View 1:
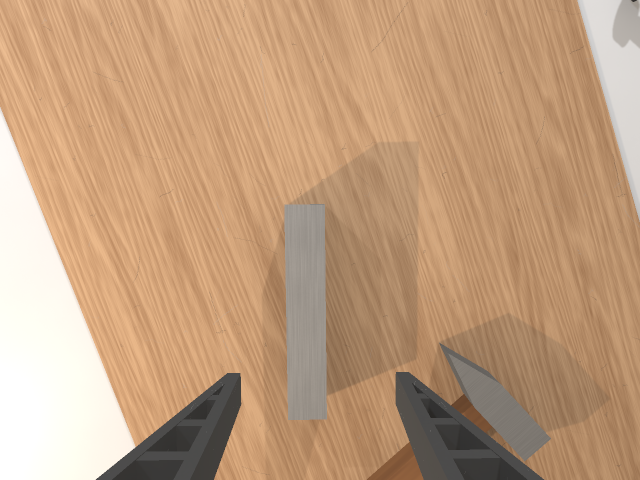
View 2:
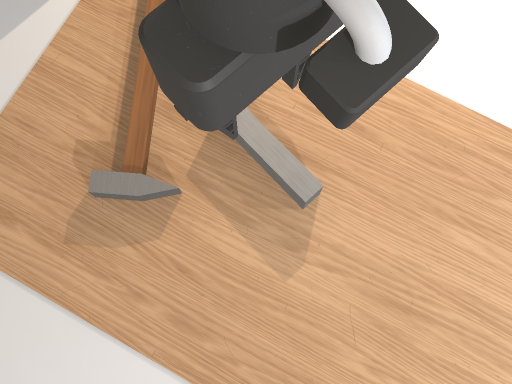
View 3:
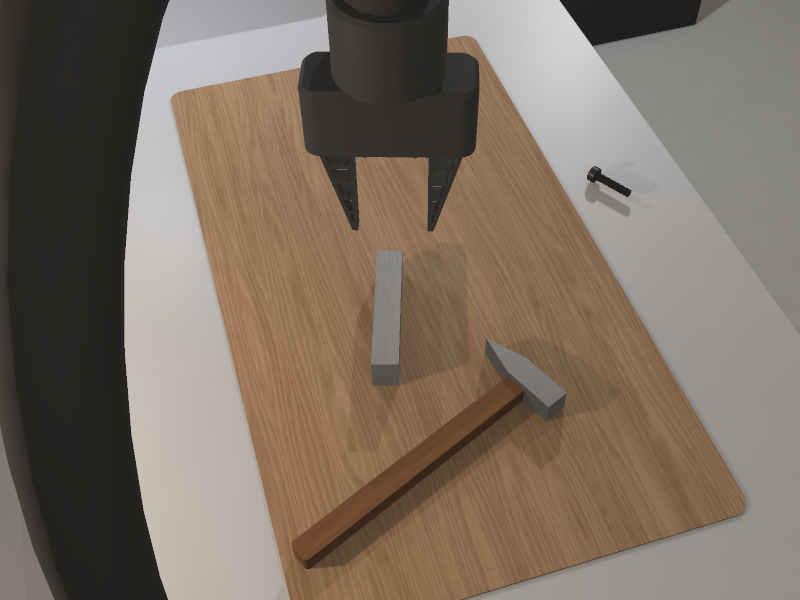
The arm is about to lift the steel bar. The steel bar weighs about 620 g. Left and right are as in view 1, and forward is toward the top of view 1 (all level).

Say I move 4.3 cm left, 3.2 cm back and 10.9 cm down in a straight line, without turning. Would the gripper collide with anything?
Yes
